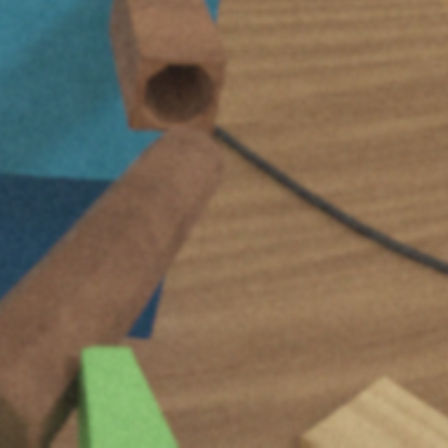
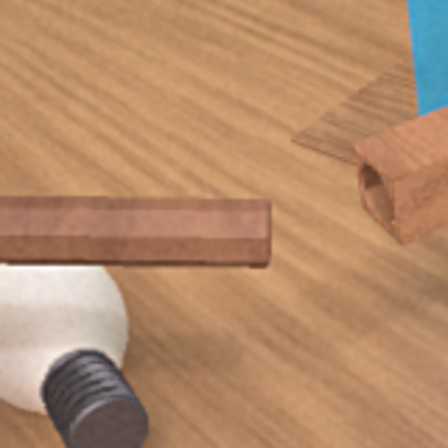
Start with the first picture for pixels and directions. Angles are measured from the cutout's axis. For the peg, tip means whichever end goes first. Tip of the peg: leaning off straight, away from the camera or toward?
Away
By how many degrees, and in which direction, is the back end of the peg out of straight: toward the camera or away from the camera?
21°, toward the camera
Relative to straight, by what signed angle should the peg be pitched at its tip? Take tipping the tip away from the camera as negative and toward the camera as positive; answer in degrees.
+21°
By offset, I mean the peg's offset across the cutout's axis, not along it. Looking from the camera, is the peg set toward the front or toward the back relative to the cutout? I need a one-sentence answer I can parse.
It is set toward the front.
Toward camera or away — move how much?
0.9 mm away from the camera.
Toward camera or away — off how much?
0.9 mm toward the camera.
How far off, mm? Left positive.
2.0 mm
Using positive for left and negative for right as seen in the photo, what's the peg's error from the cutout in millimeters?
+2.0 mm
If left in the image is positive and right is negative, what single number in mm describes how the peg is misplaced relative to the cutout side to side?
+2.0 mm
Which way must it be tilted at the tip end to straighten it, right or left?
left
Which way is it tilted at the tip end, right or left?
right
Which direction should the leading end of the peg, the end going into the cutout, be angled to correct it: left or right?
left
